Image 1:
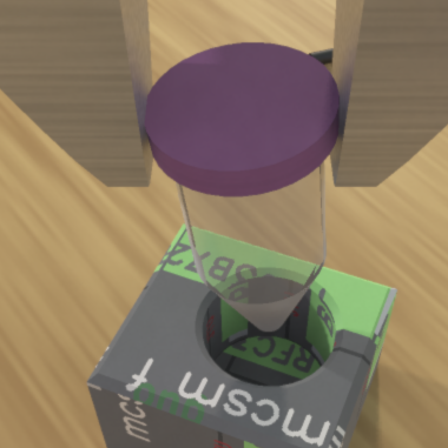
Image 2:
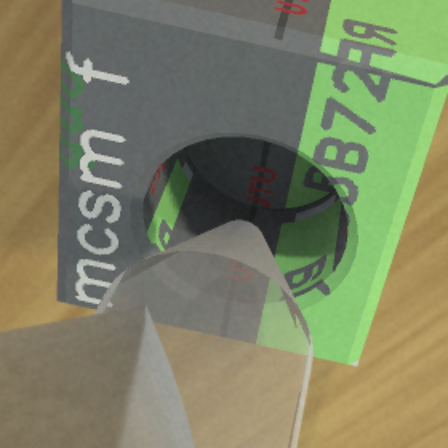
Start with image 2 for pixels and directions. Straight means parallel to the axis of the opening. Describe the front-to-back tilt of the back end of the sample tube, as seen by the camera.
Leaning toward the camera

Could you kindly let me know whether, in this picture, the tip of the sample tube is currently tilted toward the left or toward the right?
The tip is tilted toward the right.

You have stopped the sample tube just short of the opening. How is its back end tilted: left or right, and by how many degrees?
Left, 2.5°
